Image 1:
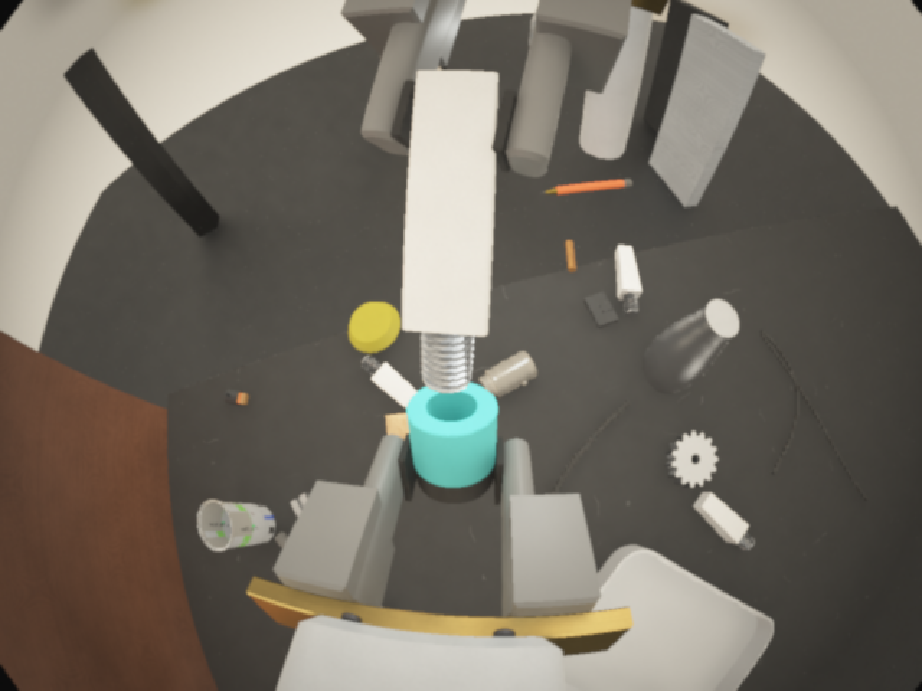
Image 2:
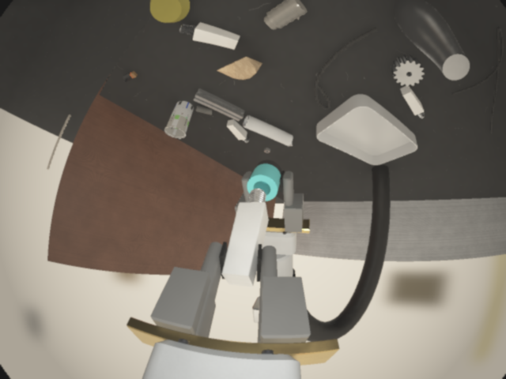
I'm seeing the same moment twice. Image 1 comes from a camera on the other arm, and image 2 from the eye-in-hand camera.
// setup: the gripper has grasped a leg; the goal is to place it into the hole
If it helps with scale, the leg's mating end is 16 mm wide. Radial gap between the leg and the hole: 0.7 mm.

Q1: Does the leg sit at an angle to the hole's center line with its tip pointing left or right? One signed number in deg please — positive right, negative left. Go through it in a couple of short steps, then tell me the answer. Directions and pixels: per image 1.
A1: Tip at (446, 378)
50 mm back along its center line: (452, 220)
If it were straight, that would be at (439, 217)
The difference has a component of 12.7 px right
At about 3.87 px/mm, that's 12.7 / 3.87 = 3.3 mm
Its back end leans asin(3.3 / 50) = 4° that way, so its tip points left
=> -4
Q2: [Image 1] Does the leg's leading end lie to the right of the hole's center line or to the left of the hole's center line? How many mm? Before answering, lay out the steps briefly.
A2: Tip at (446, 378), hole at (451, 405)
Gap along the axis ≈ 10.5 mm
Pushed straight in, it lands at (447, 404)
Its miss has a component of 3.8 px left
Scale that way ≈ 2.99 px/mm
Offset = 3.8 / 2.99 = 1.3 mm
=> 1.3 mm left
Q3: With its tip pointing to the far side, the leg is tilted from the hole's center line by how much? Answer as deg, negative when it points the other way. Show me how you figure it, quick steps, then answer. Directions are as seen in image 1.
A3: If it were straight, the leg would be seen about 57° from end-on
It's seen about 52° from end-on
Its back end leans 57 - 52 = 5° to the near side, so its tip points to the far side
=> +5
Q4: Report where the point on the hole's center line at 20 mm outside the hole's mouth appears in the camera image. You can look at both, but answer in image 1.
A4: (449, 352)
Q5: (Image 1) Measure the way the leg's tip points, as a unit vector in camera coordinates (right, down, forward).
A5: [-0.06, 0.84, 0.54]
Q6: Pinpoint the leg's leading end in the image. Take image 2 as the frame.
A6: (258, 194)
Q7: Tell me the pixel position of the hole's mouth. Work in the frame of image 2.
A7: (261, 188)
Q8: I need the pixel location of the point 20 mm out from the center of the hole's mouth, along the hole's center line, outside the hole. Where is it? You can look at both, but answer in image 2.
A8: (256, 201)
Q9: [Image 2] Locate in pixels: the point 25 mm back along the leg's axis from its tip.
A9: (253, 213)
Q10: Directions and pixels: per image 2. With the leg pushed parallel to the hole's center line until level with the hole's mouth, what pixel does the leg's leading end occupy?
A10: (260, 188)
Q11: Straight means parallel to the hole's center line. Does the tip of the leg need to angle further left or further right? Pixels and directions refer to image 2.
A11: Further right
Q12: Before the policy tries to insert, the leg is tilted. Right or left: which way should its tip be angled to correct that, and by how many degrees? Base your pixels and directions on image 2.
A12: Right, 6 degrees
